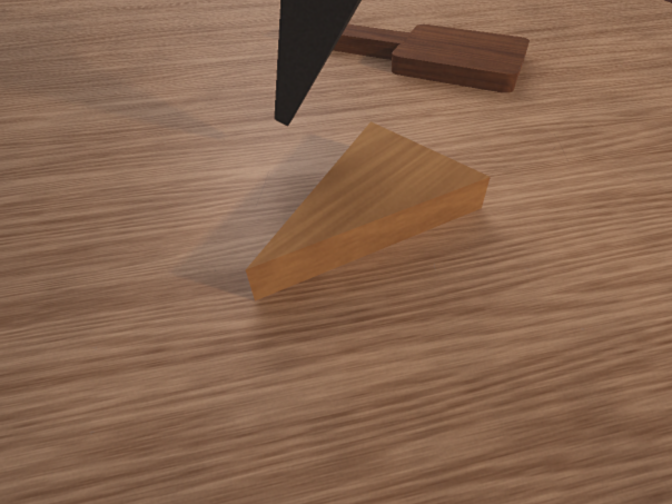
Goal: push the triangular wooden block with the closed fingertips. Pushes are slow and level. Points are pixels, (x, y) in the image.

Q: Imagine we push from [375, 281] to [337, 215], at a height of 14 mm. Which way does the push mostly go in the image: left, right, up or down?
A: up

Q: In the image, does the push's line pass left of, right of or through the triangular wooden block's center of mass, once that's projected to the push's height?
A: Left of it

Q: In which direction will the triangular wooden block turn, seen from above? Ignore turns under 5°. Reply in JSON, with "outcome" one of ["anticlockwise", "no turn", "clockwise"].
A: {"outcome": "clockwise"}
